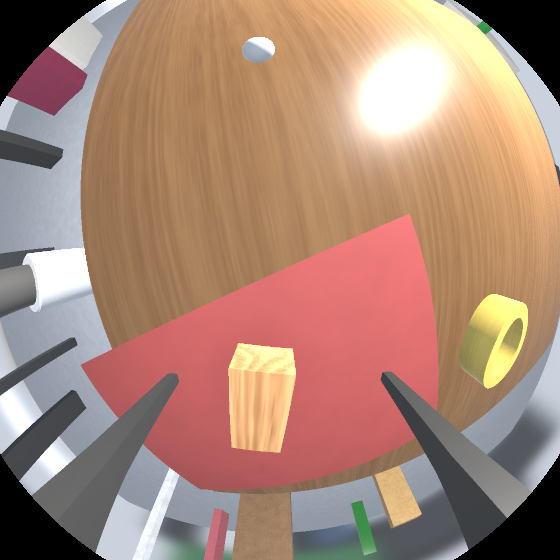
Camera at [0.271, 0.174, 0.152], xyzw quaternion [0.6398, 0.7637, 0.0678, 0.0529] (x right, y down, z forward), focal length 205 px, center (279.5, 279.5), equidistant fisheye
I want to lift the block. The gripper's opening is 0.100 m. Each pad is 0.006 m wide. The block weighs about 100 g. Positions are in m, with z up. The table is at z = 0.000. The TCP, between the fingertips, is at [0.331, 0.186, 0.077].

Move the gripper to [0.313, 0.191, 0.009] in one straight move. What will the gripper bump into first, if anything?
Nothing
